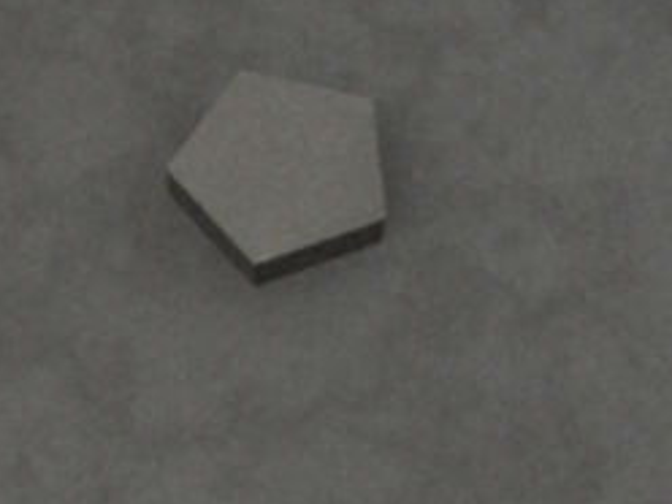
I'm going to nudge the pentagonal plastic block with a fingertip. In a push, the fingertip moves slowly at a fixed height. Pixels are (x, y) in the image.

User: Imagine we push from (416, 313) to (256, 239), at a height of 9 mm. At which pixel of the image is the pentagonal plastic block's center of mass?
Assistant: (282, 174)

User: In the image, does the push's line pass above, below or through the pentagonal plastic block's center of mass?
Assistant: Below it

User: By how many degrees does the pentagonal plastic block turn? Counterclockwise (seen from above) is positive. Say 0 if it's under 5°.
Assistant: -32
